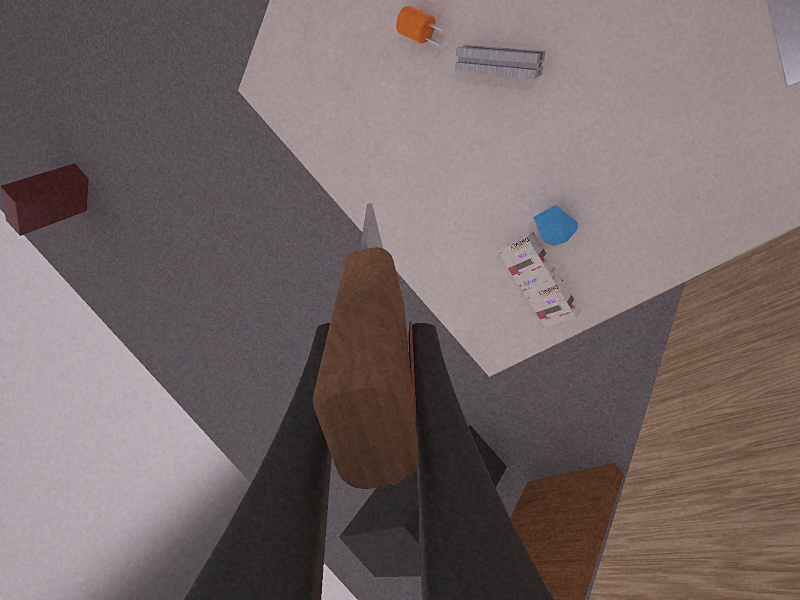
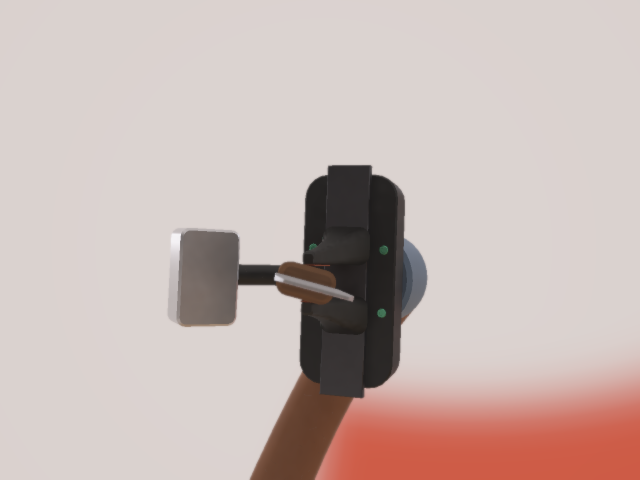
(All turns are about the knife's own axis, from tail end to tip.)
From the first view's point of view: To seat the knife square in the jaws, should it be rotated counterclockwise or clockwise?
clockwise

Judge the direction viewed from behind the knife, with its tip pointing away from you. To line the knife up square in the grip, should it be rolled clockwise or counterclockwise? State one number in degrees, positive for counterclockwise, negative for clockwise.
-13.3

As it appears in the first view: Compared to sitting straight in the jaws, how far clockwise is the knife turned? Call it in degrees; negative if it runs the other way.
-13.3

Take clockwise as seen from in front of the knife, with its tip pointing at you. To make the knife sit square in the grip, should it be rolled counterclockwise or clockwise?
counterclockwise
